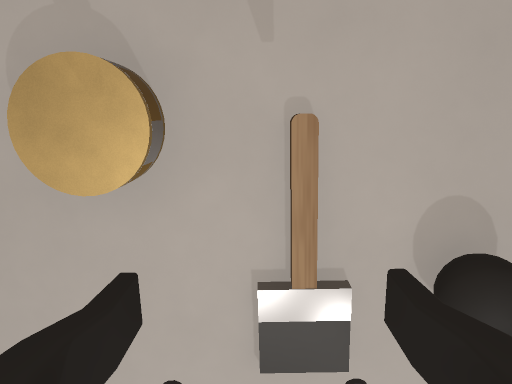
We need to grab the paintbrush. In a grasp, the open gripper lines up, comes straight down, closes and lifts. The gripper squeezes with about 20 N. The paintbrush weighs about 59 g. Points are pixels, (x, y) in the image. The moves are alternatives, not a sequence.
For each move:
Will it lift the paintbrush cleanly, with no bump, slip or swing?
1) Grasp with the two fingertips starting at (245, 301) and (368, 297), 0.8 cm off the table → Yes.
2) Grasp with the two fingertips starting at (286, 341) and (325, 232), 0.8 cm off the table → No.
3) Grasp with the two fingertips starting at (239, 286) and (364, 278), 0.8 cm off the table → Yes.
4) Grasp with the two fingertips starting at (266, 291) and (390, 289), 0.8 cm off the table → No.
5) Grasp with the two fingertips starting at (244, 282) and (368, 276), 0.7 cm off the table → Yes.
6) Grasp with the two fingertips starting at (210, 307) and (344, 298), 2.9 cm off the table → No.
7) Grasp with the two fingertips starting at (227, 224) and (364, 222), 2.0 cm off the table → No.
